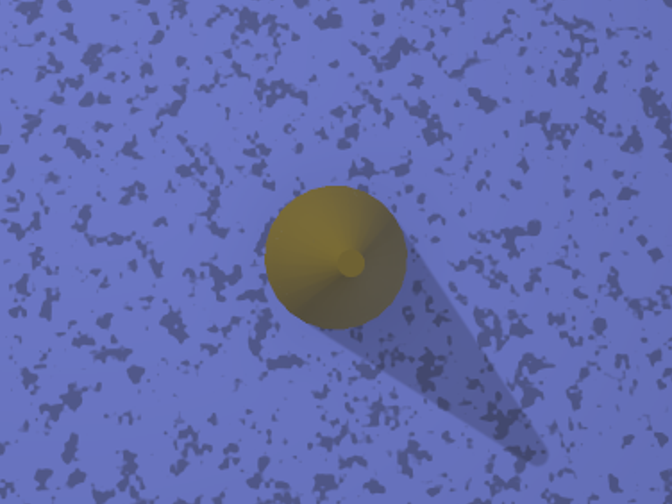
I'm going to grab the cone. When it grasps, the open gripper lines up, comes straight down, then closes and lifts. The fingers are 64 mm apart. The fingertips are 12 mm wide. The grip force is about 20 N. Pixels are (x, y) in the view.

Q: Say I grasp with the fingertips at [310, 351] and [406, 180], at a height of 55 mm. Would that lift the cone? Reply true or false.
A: true
